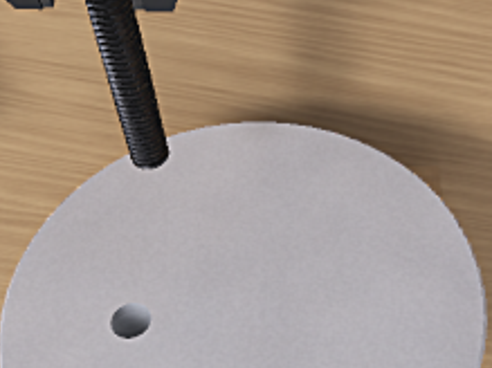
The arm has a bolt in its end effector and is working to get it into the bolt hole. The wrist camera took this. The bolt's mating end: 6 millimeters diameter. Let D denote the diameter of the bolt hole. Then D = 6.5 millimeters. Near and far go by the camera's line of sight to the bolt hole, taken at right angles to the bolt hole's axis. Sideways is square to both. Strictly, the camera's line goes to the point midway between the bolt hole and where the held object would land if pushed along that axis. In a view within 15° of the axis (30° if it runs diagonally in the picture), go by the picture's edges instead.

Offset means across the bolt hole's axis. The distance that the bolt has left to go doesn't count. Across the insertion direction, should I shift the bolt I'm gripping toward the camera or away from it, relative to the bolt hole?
I should shift it toward the camera.
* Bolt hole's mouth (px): (130, 320)
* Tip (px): (150, 156)
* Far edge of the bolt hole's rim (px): (126, 304)
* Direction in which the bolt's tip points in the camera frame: [0.05, 0.65, 0.76]
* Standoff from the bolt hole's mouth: 20.9 mm
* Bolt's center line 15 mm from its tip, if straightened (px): (131, 83)
